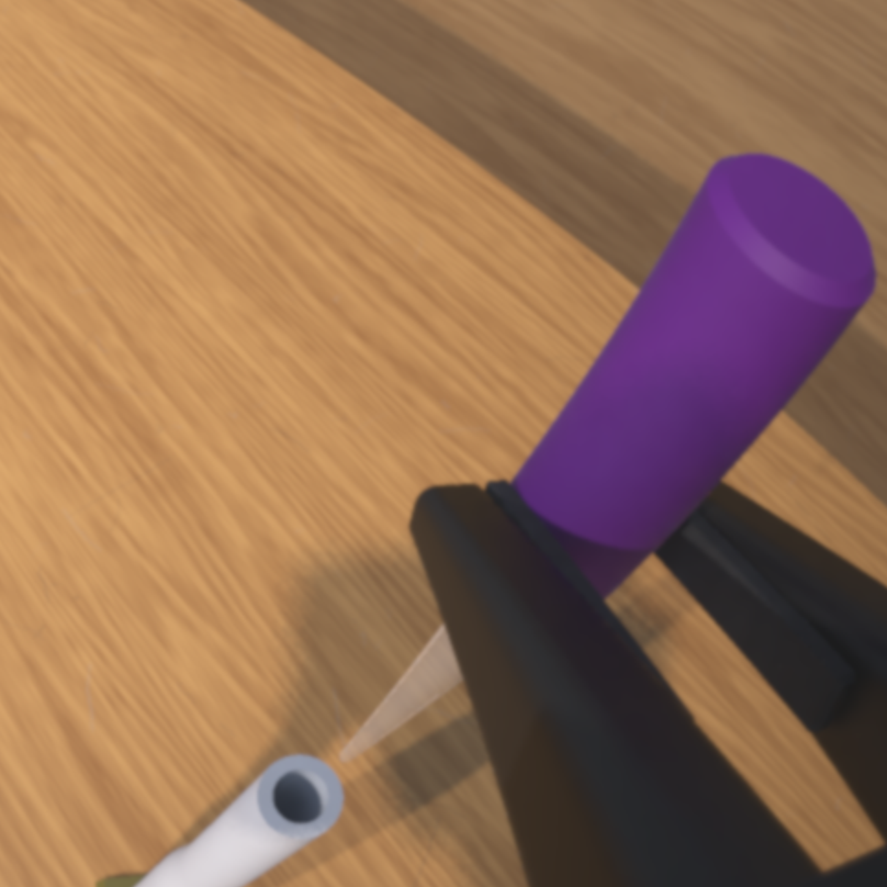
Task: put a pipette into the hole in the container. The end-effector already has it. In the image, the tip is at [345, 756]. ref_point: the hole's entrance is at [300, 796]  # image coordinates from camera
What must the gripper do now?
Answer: It's lined up and straight, so slide it straight in.
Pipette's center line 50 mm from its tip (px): [530, 572]
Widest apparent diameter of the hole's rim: 56 px
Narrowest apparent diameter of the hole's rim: 54 px
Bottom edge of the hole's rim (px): [304, 823]
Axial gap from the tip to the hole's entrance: 19.4 mm
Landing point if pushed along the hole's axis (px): [299, 796]
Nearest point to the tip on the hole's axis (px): [346, 756]
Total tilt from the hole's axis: 0.1 degrees
